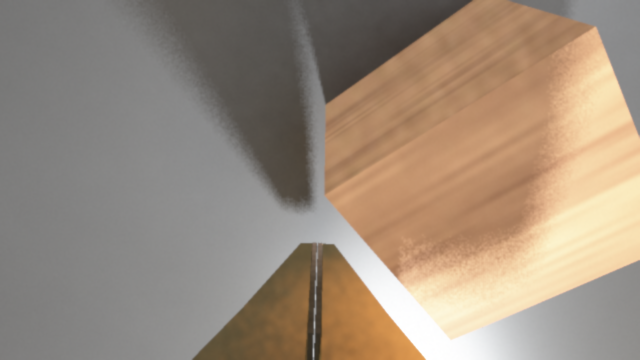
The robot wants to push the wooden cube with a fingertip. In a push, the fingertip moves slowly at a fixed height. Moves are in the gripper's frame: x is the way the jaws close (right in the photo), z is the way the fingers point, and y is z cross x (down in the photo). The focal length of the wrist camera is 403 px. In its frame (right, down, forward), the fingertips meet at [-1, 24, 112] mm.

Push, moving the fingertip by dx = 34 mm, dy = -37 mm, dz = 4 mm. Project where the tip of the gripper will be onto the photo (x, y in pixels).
[465, 147]

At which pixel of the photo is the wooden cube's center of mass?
[467, 159]

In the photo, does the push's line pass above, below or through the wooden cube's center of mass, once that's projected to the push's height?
Below it

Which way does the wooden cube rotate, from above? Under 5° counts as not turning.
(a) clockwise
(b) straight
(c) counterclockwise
c
